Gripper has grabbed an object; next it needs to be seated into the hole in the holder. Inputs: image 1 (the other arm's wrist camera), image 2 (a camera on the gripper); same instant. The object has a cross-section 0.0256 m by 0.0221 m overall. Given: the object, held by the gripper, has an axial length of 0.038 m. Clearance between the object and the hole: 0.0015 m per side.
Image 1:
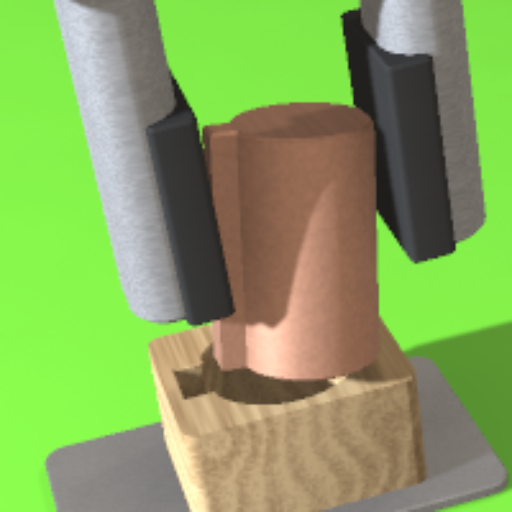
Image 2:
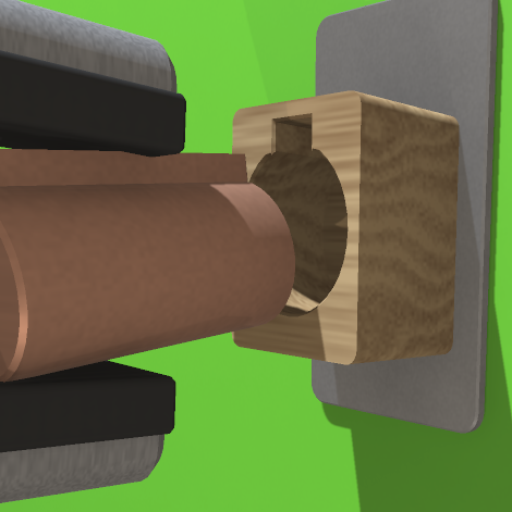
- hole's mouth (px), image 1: (277, 358)
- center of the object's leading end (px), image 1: (309, 354)
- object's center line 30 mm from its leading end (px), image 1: (302, 170)
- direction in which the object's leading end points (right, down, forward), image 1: [0.03, 0.96, 0.29]
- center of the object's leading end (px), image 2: (244, 253)
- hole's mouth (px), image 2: (290, 229)
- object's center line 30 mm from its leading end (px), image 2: (39, 278)
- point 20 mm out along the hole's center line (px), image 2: (157, 220)
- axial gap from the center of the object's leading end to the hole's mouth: 3 mm
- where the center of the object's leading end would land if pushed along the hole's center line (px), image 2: (264, 254)
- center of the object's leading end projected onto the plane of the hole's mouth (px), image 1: (312, 372)
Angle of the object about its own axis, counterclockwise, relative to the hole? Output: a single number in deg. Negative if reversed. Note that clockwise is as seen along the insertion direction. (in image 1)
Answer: 0.0
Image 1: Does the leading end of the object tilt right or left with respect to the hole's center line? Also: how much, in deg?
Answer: left, 5.4°
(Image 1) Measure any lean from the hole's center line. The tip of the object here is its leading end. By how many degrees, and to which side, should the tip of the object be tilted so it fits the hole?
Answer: 5.4° to the right
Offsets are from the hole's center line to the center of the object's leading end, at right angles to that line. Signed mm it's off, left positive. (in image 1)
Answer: -5 mm
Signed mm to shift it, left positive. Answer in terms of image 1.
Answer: 5 mm
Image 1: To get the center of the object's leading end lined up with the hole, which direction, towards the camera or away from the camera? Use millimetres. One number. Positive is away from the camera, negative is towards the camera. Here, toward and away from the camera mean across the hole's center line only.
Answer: 6
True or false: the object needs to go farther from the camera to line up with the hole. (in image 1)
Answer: True
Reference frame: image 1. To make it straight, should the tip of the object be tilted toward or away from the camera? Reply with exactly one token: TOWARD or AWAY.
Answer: AWAY
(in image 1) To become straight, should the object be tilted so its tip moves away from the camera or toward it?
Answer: It should be tilted so its tip moves away from the camera.
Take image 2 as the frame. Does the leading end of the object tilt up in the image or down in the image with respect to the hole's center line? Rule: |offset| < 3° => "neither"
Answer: up
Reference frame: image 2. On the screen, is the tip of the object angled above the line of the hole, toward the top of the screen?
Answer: Yes
